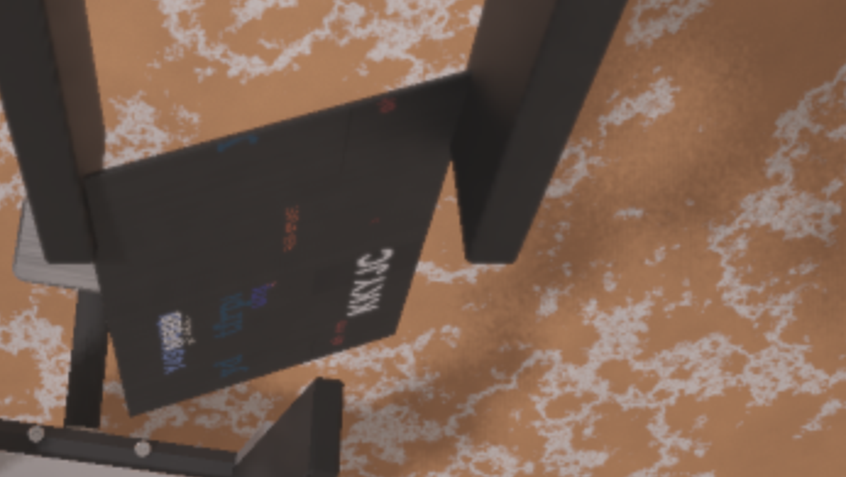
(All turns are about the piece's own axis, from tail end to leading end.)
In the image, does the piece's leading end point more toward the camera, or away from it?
away

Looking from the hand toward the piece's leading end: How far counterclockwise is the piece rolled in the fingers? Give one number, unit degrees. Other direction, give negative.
18

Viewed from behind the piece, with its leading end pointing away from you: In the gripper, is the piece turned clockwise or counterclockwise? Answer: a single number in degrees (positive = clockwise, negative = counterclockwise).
-18

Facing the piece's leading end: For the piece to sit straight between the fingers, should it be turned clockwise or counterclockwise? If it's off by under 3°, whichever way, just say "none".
counterclockwise
